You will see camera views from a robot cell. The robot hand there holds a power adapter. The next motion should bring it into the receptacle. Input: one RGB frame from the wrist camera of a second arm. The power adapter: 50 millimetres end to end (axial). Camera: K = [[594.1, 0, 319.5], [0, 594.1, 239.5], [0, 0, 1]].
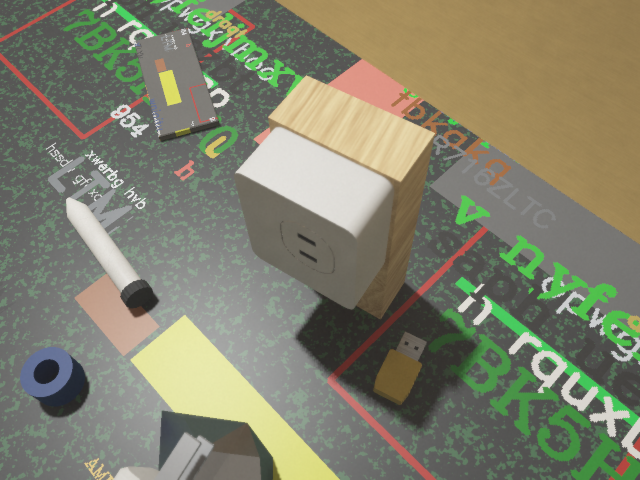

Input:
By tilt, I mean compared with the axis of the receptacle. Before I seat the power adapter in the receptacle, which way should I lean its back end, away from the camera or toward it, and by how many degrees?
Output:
Toward the camera, by 10 degrees.

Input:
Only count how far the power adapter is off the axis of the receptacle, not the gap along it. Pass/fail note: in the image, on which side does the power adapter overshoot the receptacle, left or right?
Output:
Right

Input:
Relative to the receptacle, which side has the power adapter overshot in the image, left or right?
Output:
Right

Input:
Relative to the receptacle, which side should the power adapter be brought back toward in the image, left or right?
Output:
Left

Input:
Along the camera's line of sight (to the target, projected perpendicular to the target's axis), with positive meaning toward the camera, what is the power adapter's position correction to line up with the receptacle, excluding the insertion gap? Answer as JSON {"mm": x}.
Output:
{"mm": -3}

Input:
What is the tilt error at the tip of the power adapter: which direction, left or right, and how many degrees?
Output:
Left, 4°

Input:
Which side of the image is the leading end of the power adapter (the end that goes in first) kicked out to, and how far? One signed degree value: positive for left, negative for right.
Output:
4°
